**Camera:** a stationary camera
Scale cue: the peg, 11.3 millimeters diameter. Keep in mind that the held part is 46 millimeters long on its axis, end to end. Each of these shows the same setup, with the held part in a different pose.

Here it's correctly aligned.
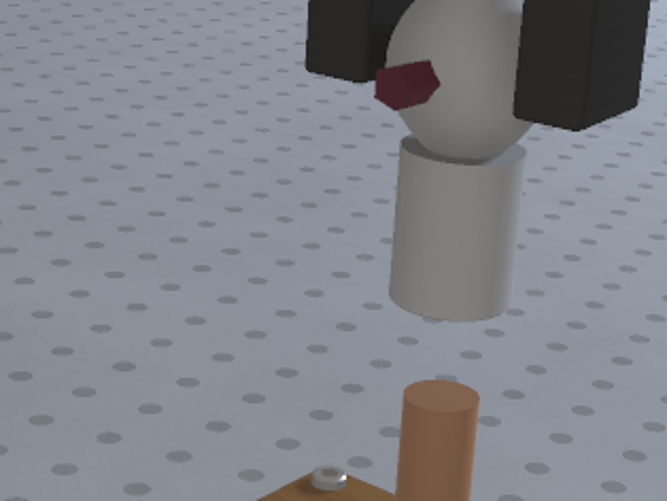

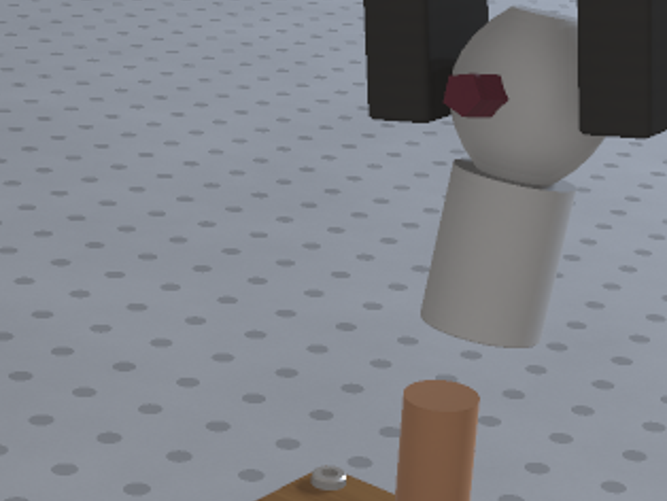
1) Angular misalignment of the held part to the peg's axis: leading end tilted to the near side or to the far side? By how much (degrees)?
Near side, 7 degrees

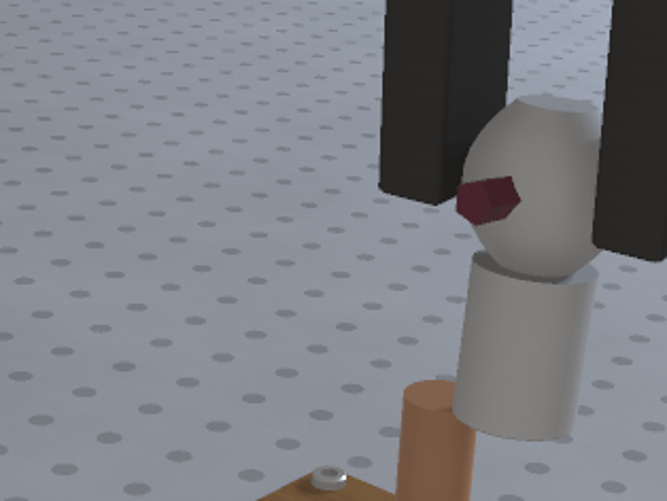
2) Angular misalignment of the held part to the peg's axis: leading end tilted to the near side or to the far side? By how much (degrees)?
Near side, 4 degrees

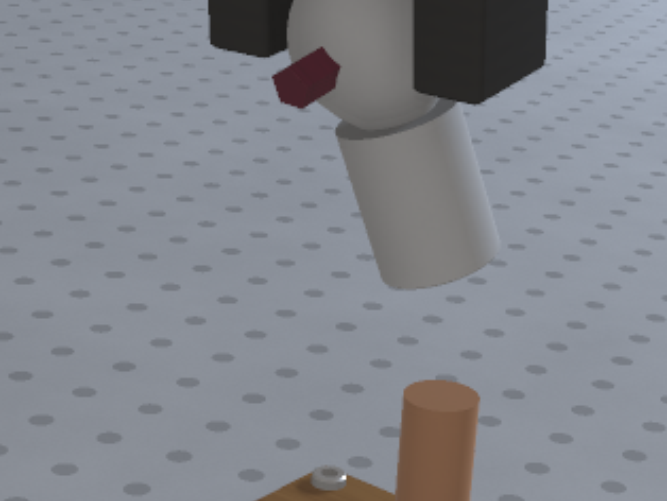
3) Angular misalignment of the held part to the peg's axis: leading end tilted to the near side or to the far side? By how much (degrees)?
Far side, 4 degrees

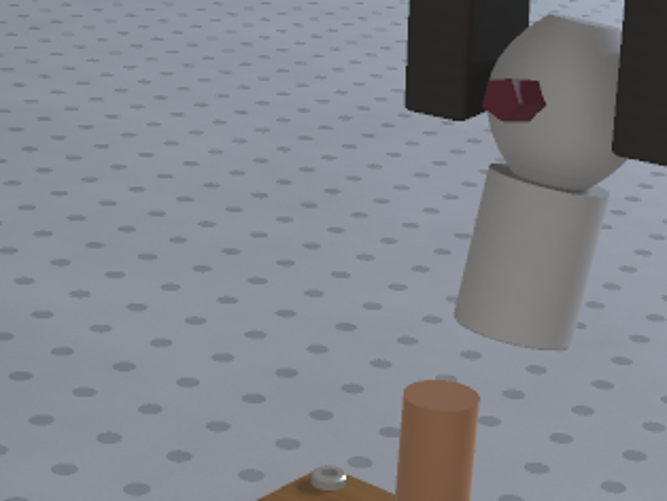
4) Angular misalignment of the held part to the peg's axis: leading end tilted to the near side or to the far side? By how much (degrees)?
Near side, 8 degrees

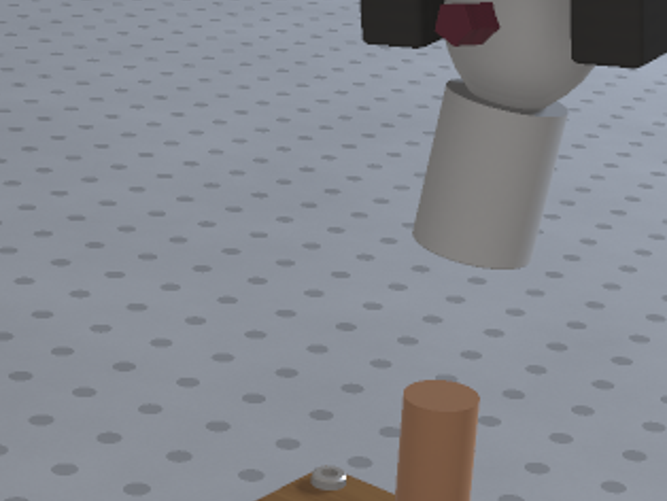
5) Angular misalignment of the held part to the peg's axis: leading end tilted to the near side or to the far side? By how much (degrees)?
Near side, 1 degree

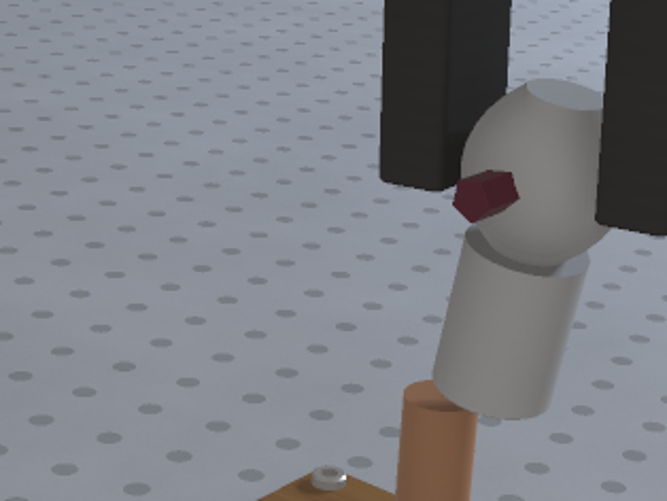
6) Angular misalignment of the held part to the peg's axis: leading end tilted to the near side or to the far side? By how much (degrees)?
Far side, 5 degrees

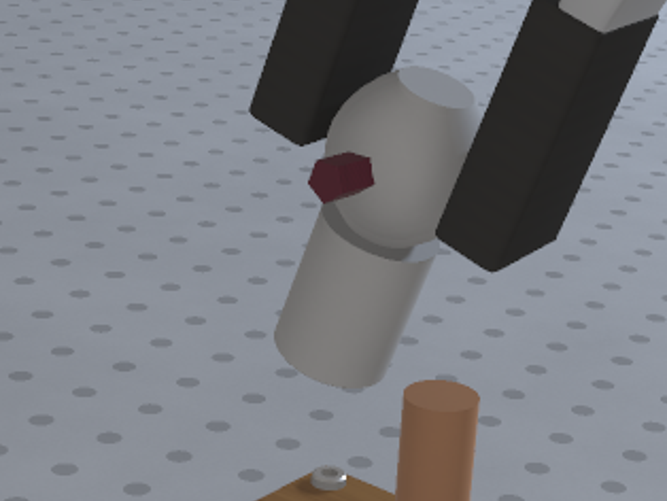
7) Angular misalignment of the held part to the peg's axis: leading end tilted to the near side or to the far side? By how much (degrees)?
Far side, 10 degrees
